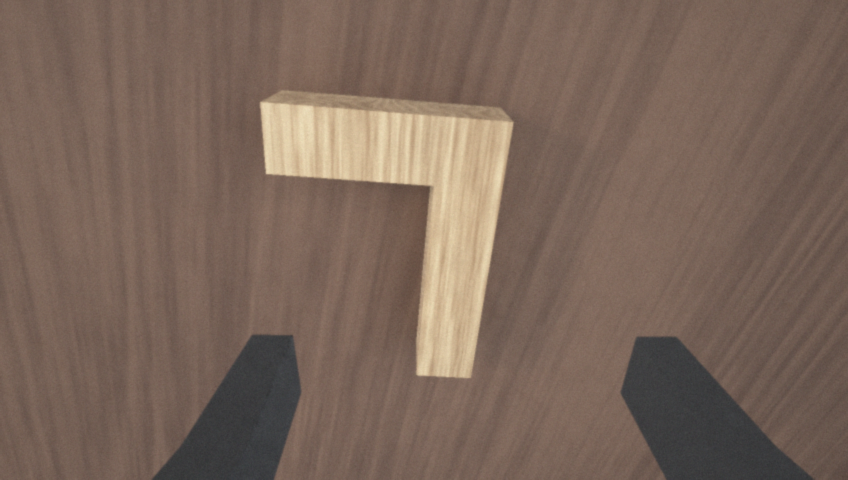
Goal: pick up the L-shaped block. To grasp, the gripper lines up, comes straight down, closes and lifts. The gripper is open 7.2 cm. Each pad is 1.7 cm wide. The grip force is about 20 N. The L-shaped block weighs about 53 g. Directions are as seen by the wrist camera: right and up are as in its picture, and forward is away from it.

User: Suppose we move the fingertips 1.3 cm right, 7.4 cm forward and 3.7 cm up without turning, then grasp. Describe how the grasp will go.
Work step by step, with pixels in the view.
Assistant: Open fingertips: (385, 215) and (573, 216)
Their height above the table: 0.8 cm
Way in: clear.
The fingers overlap it by 1.6 cm from their tips.
Width at the pads: 2.2 cm
Once gripped, the pads press on it head-on.
Weight: about 53 g
Center of mass: (424, 215), 1.3 cm horizontally from the middle of where it's gripped
The pads can hold that.
Answer: It's held firmly, and lifts cleanly.
